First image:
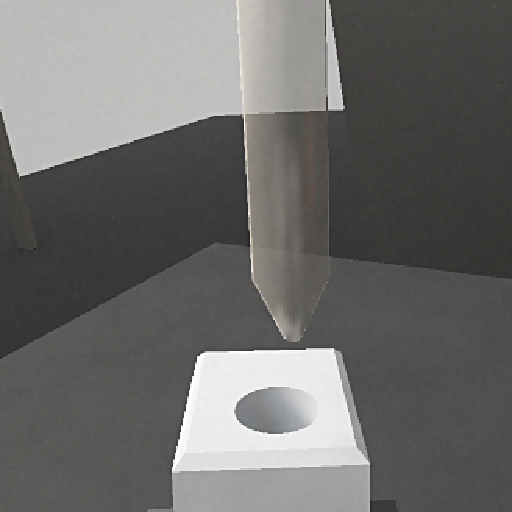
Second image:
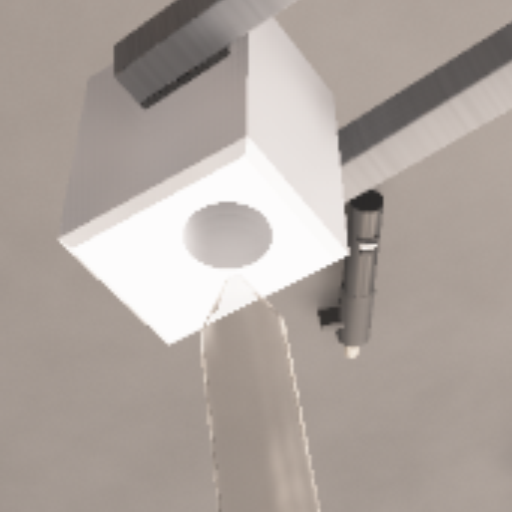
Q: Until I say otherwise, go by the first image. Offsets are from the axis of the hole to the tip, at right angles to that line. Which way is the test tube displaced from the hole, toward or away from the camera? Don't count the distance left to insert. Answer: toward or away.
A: toward
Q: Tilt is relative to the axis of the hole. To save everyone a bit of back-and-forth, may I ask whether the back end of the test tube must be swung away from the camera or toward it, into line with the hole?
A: Away
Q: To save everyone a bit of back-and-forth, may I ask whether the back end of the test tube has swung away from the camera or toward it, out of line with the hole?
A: Toward
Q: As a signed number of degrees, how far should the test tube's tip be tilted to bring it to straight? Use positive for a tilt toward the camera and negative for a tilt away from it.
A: +7°
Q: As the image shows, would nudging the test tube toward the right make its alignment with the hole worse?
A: Yes
